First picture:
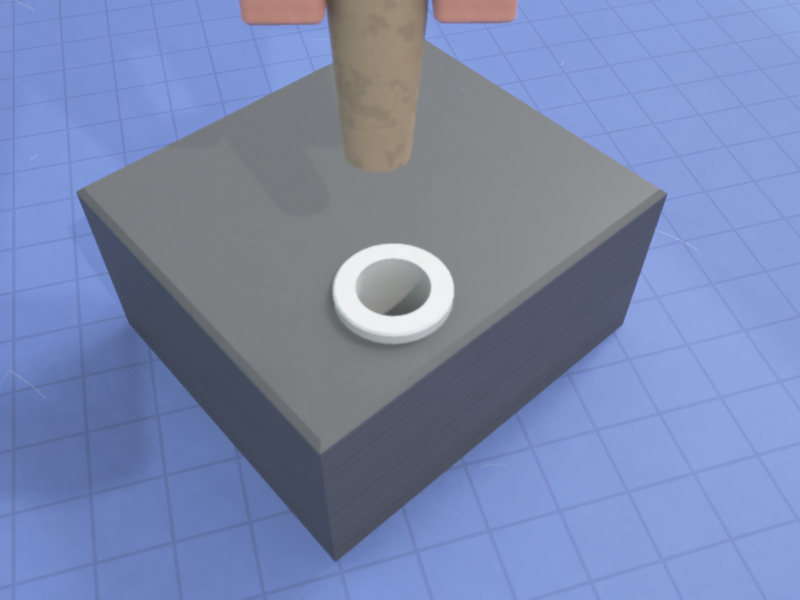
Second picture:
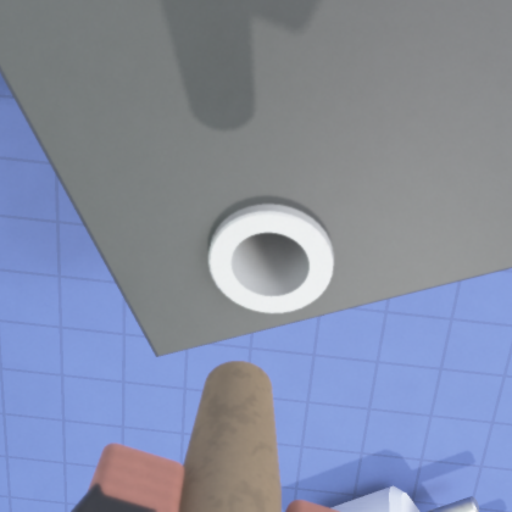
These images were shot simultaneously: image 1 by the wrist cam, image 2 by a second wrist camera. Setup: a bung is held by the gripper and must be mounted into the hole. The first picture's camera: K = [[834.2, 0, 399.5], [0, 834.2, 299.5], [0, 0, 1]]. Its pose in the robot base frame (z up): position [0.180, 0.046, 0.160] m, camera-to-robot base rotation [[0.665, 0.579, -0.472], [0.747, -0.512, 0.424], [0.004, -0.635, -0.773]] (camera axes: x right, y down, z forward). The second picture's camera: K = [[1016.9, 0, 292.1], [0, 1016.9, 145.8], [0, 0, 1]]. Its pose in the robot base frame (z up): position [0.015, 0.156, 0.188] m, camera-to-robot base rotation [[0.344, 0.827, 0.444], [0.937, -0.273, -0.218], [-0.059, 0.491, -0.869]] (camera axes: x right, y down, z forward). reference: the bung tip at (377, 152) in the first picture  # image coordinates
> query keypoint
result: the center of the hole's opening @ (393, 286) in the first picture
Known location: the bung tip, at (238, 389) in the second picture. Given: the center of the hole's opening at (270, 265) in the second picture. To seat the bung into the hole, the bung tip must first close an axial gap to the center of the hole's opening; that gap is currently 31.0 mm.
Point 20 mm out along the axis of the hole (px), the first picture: (392, 204)
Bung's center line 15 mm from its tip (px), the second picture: (232, 459)
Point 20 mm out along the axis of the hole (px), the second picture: (260, 341)
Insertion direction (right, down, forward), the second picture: [0.06, -0.49, 0.87]
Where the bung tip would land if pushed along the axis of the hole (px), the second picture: (257, 262)
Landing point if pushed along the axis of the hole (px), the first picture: (380, 288)
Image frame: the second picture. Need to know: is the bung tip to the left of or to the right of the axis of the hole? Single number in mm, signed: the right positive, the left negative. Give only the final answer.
-2.3
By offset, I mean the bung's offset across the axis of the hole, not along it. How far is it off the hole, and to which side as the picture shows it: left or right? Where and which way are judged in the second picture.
2.3 mm to the left
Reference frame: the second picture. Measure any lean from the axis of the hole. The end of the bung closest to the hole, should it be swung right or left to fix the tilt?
It should be swung right.
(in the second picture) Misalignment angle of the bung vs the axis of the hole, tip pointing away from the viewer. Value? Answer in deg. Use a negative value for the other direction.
6
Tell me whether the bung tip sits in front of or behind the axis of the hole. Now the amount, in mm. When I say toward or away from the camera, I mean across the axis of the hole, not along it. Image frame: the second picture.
0.2 mm in front
